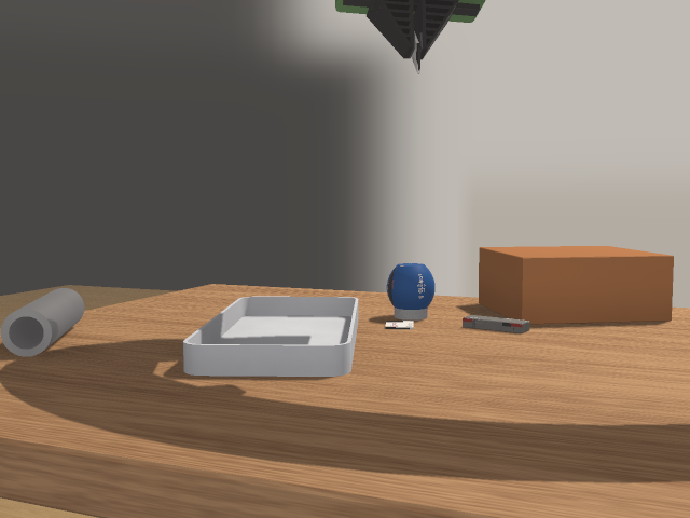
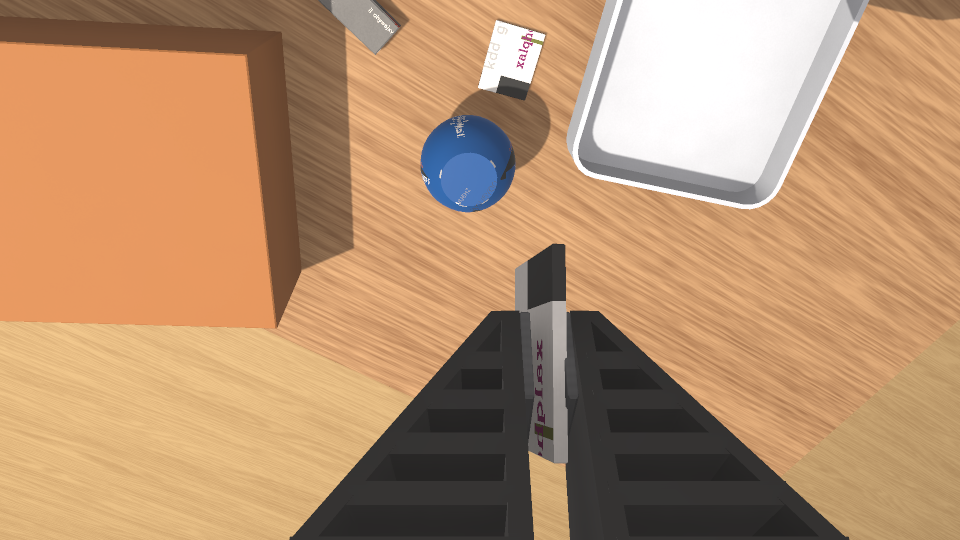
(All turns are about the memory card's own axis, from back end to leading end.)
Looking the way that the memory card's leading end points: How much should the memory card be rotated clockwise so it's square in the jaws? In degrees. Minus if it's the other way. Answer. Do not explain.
-10
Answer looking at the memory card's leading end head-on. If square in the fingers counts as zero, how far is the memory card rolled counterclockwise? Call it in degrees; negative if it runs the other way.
10
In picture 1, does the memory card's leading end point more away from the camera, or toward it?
toward
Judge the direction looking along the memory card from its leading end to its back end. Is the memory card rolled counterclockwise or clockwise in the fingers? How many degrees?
10 degrees counterclockwise
